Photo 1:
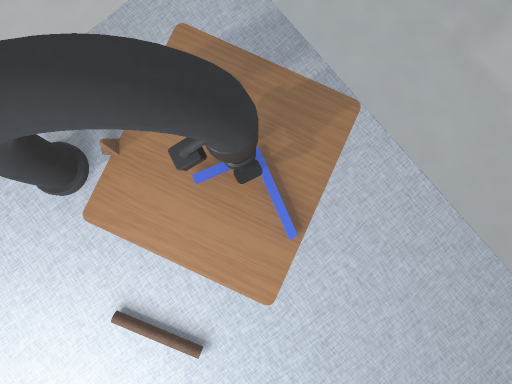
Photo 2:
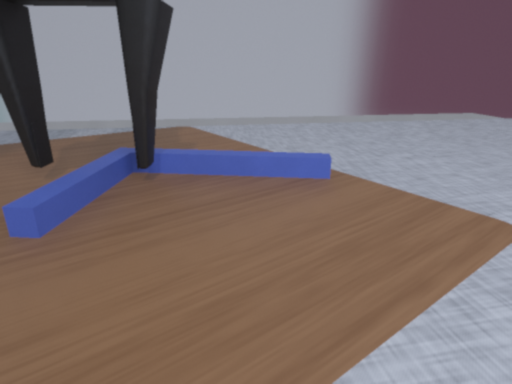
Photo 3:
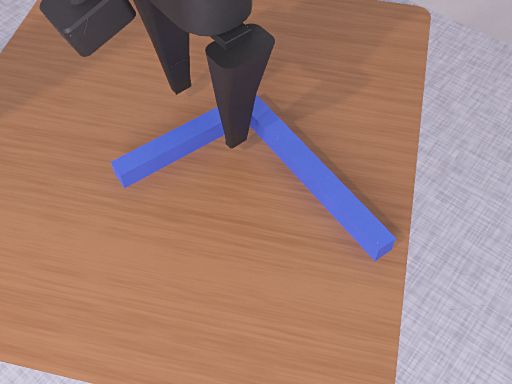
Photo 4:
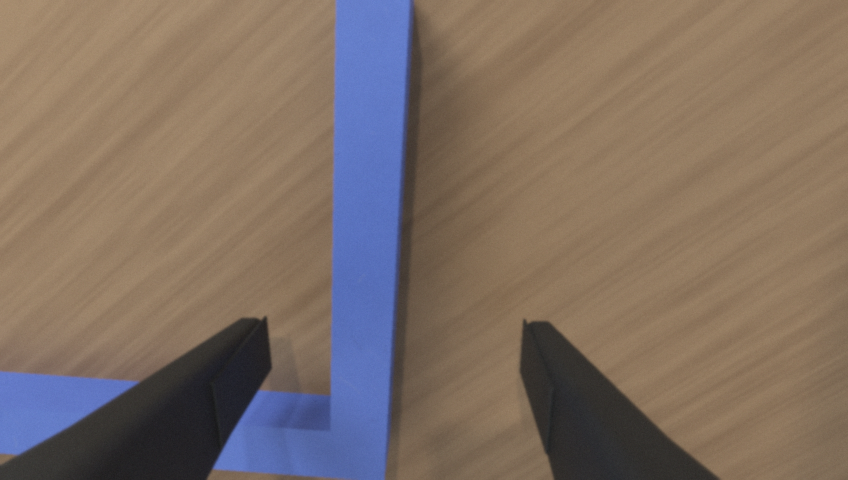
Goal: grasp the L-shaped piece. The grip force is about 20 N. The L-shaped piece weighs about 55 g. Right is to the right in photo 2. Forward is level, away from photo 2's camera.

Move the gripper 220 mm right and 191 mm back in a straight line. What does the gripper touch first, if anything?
The L-shaped piece
